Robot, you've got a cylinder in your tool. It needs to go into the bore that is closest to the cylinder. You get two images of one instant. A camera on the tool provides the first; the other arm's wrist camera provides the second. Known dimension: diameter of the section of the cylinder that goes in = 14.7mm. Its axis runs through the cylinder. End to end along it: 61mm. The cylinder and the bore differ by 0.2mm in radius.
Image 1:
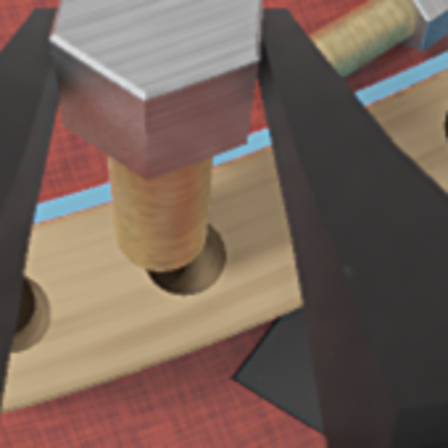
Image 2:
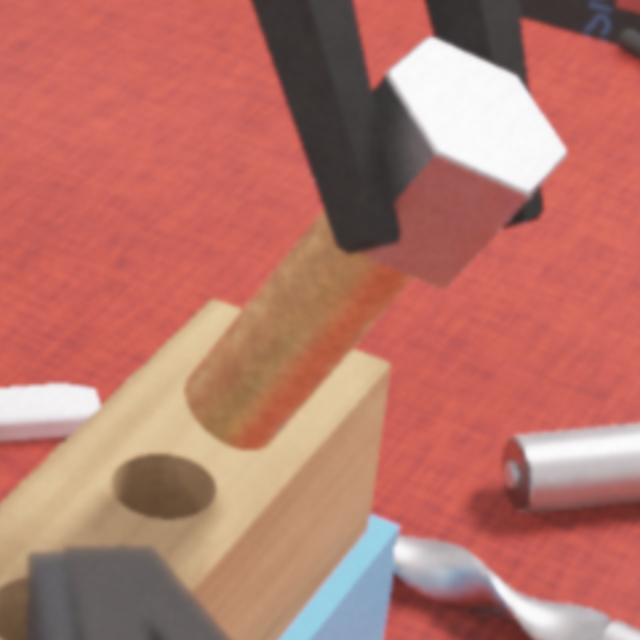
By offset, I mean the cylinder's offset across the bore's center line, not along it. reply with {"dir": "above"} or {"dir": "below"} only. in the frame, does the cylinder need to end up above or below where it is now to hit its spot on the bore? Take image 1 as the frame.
{"dir": "below"}

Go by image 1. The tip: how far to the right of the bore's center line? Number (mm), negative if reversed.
-7.5
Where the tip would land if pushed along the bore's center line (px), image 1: (143, 232)
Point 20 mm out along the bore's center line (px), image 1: (218, 256)

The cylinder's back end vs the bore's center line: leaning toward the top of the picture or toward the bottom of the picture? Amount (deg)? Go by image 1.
23.9° up

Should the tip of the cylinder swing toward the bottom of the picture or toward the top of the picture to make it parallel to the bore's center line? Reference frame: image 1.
Up
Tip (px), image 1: (160, 231)
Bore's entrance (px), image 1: (185, 255)
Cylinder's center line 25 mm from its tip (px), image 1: (160, 159)
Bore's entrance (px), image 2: (163, 485)
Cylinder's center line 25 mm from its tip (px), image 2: (325, 295)
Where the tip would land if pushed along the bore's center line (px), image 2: (223, 482)
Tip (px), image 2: (230, 407)

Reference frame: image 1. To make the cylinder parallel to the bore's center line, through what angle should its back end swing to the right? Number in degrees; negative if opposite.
12.1

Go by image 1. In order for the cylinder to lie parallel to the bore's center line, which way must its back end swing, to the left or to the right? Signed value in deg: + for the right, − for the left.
12.1
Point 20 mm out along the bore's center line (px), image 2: (172, 370)
